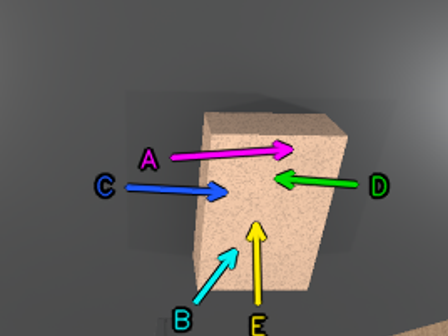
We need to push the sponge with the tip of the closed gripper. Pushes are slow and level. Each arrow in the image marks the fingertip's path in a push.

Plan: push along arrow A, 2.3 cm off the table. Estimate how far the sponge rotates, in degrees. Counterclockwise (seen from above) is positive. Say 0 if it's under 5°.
-33
